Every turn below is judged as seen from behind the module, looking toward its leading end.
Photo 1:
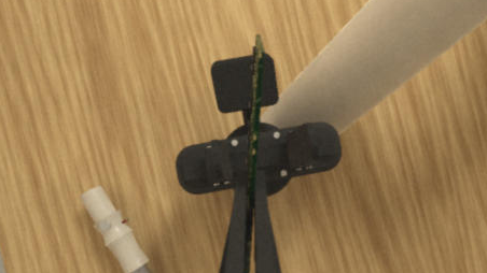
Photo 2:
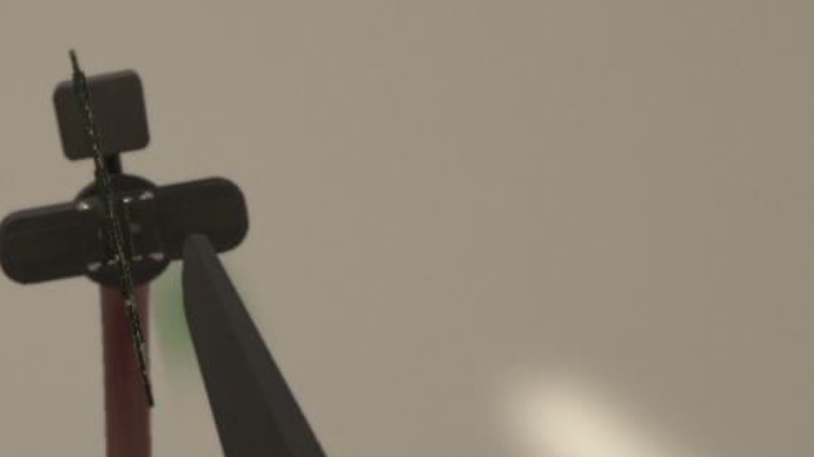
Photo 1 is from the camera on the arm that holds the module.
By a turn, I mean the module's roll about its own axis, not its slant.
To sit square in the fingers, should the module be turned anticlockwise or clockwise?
anticlockwise
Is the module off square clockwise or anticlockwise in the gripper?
clockwise
